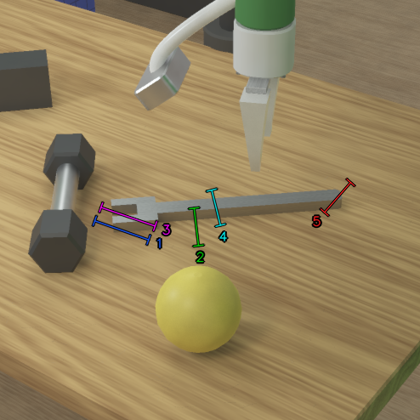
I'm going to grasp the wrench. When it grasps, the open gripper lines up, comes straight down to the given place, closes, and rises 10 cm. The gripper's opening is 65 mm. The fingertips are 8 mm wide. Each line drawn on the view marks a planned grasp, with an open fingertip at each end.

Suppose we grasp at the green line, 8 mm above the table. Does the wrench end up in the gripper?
No
